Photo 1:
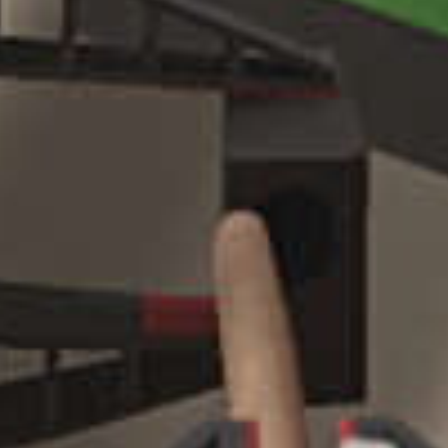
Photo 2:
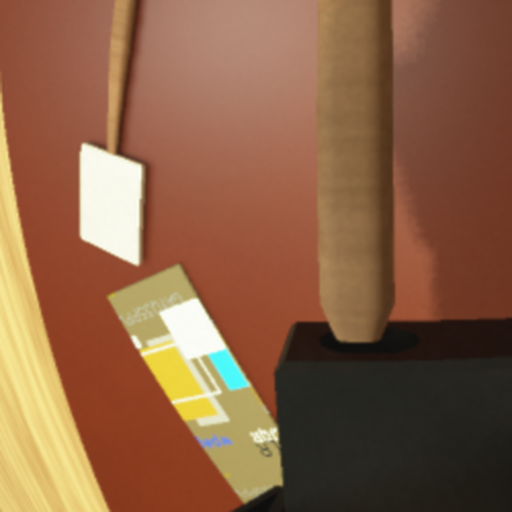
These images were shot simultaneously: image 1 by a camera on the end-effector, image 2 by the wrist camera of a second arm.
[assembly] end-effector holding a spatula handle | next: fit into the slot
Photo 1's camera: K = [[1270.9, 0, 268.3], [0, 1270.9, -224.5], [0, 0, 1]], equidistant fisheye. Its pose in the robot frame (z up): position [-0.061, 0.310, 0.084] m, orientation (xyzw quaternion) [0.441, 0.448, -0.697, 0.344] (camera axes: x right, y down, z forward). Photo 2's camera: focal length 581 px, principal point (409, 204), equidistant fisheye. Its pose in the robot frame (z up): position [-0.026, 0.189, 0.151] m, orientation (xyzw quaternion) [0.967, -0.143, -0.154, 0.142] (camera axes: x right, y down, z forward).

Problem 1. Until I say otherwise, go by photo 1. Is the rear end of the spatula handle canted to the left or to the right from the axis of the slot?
right

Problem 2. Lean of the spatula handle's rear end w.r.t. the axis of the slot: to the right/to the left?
right

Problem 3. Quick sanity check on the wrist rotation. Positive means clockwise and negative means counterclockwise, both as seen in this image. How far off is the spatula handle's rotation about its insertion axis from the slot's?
11°

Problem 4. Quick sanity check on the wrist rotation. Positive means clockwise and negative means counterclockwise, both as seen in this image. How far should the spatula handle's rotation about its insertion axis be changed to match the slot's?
-11°

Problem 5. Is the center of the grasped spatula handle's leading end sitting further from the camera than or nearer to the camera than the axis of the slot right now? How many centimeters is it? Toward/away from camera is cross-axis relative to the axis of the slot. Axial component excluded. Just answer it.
0.17 cm nearer

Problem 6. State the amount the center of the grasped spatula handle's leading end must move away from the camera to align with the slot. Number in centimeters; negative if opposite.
0.17

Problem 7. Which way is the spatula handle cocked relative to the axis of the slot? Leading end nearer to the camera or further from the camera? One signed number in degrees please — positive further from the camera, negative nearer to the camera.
1
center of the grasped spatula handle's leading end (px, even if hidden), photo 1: (238, 235)
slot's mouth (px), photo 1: (294, 237)
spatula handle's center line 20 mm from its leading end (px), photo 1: (248, 297)
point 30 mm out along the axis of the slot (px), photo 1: (307, 339)
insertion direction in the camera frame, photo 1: [-0.03, 0.02, 1.00]
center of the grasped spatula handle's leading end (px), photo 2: (358, 337)
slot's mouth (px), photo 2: (369, 339)
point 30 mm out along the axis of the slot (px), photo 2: (369, 92)
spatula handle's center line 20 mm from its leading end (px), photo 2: (355, 157)
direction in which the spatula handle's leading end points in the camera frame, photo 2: [0.01, 1.00, 0.06]
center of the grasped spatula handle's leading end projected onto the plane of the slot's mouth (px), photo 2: (358, 358)
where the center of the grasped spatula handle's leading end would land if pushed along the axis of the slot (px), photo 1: (238, 228)
